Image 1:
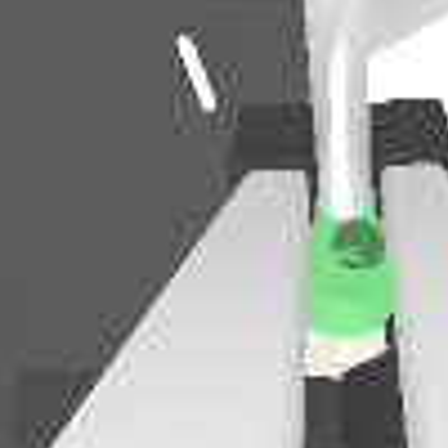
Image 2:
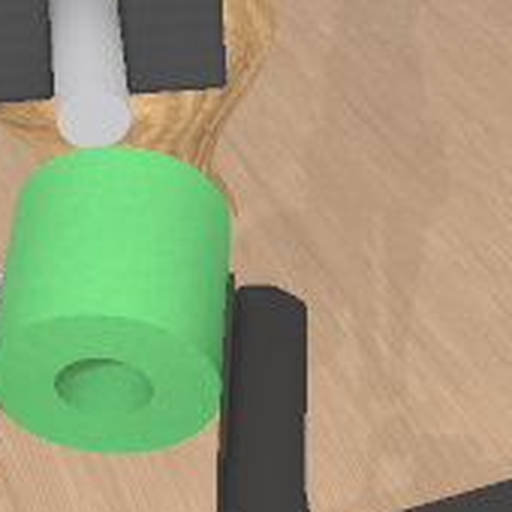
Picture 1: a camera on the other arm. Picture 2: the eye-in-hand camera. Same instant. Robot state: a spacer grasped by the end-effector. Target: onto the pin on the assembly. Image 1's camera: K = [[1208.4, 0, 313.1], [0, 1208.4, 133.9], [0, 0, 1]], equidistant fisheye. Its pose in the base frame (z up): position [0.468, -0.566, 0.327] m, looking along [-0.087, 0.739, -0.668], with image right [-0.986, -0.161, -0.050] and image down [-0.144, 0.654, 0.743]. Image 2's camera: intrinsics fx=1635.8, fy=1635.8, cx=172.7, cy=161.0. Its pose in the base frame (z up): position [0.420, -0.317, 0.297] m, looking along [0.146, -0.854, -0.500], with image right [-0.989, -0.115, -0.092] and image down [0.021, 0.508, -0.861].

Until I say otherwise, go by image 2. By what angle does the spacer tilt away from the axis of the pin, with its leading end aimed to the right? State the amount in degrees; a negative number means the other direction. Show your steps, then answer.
Leading end at [123, 217]
10 mm back along its center line: [112, 312]
If it were straight, that would be at [132, 301]
The difference has a component of 20.7 px to the left
At about 12.61 px/mm, that's 20.7 / 12.61 = 1.6 mm
Its back end leans asin(1.6 / 10) = 9° that way, so its leading end points to the right
Answer: 9
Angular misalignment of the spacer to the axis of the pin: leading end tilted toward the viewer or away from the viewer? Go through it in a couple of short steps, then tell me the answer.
If it were straight, the spacer would be seen about 42° from end-on
It's seen about 49° from end-on
Its back end leans 49 - 42 = 7° away from the viewer, so its leading end points toward the viewer
Answer: Toward
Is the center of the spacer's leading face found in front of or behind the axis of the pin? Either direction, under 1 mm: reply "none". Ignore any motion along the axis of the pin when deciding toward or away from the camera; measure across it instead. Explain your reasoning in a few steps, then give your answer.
Image 2: leading end at [123, 217], pin at [93, 120]
Image 1: leading end at [359, 244], pin at [345, 197]
Let g be the gap along the axis, d the offset away from image 2's camera, and s the offset to the right in image 2
s ≈ 1.7 mm
In image 2 it looks 8.4 mm out along the axis: 0.62 g + 0.78 d - 0.01 s = 8.4
In image 1 it looks 6.8 mm out along the axis: 0.48 g - 0.88 d + 0.04 s = 6.8
Solving: g = 13.8 mm, d = -0.1 mm
Answer: none
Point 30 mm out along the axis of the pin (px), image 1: [349, 291]
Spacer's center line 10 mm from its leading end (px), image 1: [348, 267]
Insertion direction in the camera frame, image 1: [-0.04, -0.53, -0.85]
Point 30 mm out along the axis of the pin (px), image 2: [116, 363]
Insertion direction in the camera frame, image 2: [-0.10, -0.64, 0.76]
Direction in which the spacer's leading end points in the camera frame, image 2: [0.06, -0.73, 0.68]
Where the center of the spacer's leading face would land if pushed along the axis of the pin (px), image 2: [112, 117]
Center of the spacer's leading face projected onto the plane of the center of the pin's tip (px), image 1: [358, 198]
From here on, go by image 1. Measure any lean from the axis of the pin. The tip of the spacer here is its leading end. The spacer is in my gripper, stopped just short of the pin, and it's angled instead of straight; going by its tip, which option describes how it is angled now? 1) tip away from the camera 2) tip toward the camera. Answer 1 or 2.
2
